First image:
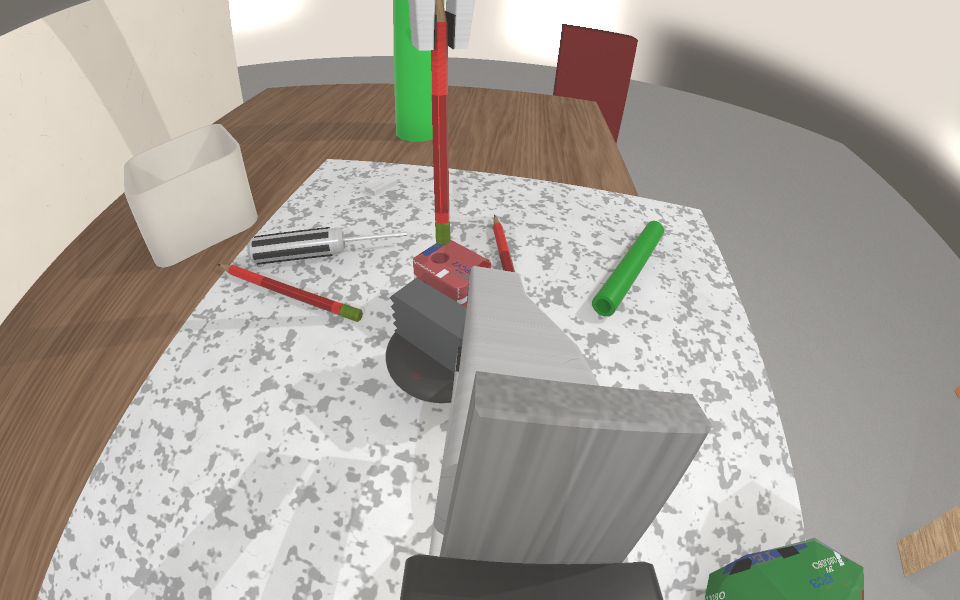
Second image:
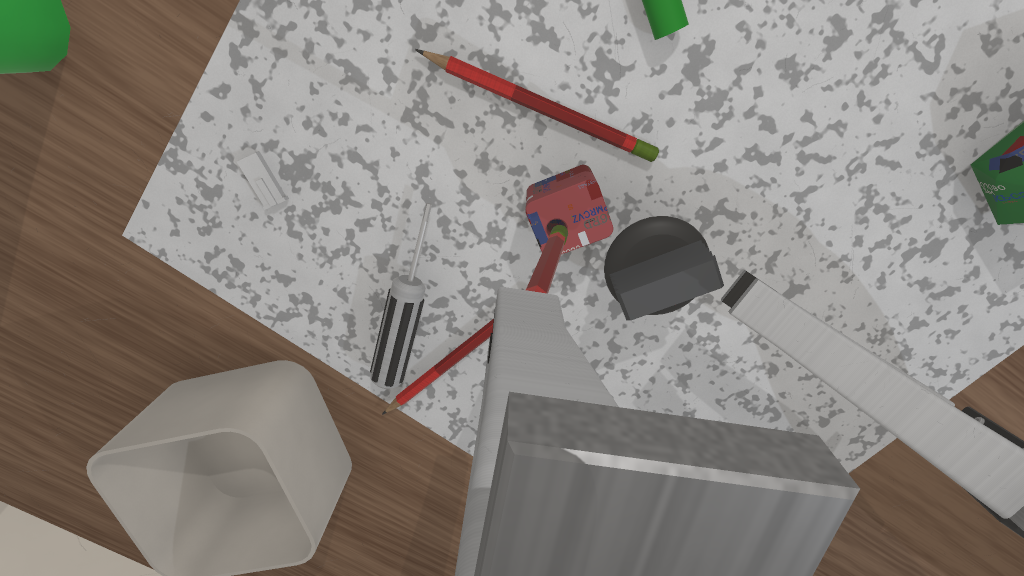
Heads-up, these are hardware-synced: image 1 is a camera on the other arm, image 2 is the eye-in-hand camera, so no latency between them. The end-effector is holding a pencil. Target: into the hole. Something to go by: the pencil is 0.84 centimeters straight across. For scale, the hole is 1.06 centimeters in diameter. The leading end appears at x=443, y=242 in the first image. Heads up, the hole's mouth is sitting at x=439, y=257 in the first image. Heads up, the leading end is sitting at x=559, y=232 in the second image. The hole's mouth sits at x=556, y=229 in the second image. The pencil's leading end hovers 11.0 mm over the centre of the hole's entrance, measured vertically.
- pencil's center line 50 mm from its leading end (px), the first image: x=440, y=158
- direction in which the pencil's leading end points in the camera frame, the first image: [-0.02, 0.82, 0.57]
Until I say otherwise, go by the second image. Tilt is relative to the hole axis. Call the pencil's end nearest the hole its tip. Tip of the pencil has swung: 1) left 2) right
2
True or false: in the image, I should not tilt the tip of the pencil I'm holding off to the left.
False
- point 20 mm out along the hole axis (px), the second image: x=558, y=241
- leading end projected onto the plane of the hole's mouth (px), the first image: x=443, y=257
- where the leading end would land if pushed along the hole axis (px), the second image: x=558, y=226
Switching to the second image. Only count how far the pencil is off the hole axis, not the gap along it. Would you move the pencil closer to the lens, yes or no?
No
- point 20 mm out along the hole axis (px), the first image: x=439, y=229
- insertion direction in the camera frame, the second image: [0.03, -0.40, 0.92]
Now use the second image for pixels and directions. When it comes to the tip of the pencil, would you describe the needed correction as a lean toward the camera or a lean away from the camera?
Toward
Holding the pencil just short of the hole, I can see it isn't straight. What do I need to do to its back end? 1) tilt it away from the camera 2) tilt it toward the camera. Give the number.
1
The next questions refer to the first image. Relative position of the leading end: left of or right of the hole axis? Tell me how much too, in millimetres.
right, 2 mm
